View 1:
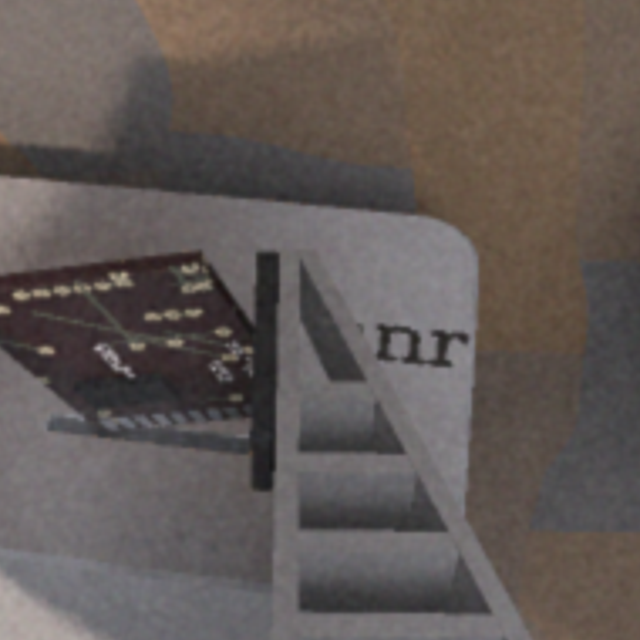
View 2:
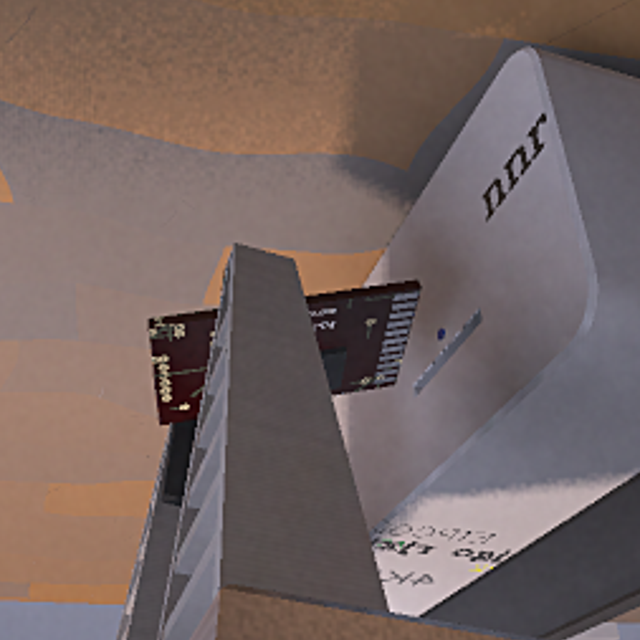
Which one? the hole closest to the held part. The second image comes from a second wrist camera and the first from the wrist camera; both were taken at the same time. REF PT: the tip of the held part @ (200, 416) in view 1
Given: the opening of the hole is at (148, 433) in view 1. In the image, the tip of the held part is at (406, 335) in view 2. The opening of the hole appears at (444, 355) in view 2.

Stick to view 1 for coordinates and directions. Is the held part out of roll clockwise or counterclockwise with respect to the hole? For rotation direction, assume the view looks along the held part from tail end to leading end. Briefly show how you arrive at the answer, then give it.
Across its leading end, its midline runs from (99, 424) to (306, 406)
Matched to the hole, that would run from (101, 413) to (306, 418)
So it's rolled about 6° counterclockwise
Answer: Counterclockwise
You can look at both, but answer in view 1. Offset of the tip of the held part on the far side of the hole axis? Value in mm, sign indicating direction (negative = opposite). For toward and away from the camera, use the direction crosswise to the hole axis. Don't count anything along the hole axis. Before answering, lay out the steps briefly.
View 1: leading end at (200, 416), hole at (148, 433)
View 2: leading end at (406, 335), hole at (444, 355)
Let g be the gap along the axis, d the offset away from view 1's camera, and s the offset to the right in view 1
s ≈ 6.1 mm
In view 1 it looks 0.9 mm out along the axis: 0.5 g + 0.87 d - 0.03 s = 0.9
In view 2 it looks 6.1 mm out along the axis: 0.9 g + 0.34 d - 0.26 s = 6.1
Solving: g = 10.3 mm, d = -4.7 mm
Answer: -4.7
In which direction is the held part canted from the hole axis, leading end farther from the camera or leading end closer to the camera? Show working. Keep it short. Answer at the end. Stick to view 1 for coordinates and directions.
Leading end at (200, 416)
30 mm back along its center line: (100, 309)
If it were straight, that would be at (184, 247)
The difference has a component of 41.1 px closer to the camera
At about 9.05 px/mm, that's 41.1 / 9.05 = 4.5 mm
Its tail end leans asin(4.5 / 30) = 9° that way, so its leading end points farther from the camera
Answer: Farther
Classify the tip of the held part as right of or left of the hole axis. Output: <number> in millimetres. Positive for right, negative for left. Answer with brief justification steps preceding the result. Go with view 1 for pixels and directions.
Leading end at (200, 416), hole at (148, 433)
Gap along the axis ≈ 10.2 mm
Pushed straight in, it lands at (205, 461)
Its miss has a component of 52.7 px right
Scale that way ≈ 8.68 px/mm
Offset = 52.7 / 8.68 = 6.1 mm
Answer: 6.1
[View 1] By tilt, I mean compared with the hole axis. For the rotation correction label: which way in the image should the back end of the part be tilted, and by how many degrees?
Right, 16°
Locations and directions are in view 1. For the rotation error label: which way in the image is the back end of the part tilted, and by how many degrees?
Left, 16°
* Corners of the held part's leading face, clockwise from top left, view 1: (100, 418), (306, 399), (306, 413), (99, 431)
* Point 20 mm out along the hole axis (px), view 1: (132, 339)
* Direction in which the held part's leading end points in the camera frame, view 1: [0.27, 0.39, 0.88]
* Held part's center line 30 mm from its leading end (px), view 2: (209, 367)
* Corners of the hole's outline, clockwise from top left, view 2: (479, 309), (481, 320), (414, 396), (413, 385)
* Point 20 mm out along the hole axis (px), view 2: (328, 336)
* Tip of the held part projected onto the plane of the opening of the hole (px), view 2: (467, 346)
